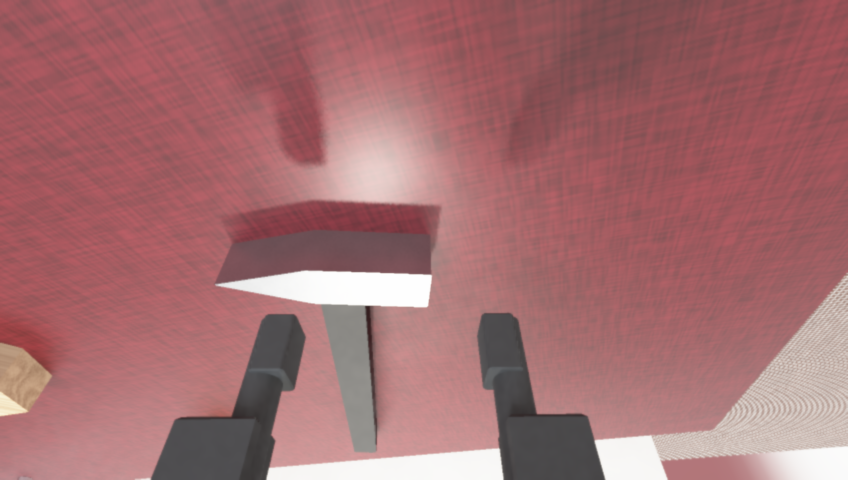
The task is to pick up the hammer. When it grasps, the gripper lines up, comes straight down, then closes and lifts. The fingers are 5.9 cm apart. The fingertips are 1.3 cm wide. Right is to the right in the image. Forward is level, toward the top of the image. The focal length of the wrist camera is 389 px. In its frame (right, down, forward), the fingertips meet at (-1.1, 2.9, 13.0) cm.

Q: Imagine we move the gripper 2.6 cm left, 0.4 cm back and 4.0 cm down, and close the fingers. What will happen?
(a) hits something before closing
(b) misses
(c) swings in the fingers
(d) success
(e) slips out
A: a

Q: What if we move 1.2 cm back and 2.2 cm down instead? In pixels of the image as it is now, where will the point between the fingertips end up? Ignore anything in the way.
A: (395, 292)

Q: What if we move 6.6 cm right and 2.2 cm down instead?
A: (571, 270)

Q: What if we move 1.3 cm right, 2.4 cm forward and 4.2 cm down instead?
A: (427, 186)

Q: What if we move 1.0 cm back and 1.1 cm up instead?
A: (390, 371)

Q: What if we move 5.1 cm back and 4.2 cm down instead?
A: (401, 304)

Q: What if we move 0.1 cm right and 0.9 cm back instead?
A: (394, 339)

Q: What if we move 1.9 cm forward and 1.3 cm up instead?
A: (383, 331)

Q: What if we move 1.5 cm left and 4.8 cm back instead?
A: (361, 383)
